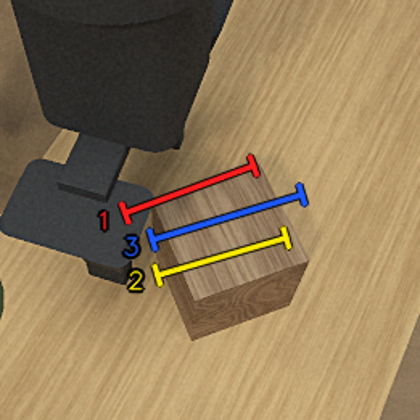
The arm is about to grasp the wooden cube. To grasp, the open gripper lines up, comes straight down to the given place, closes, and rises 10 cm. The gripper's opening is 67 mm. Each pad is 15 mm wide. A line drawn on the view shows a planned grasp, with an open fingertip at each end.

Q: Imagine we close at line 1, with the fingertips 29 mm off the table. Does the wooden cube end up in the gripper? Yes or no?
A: No
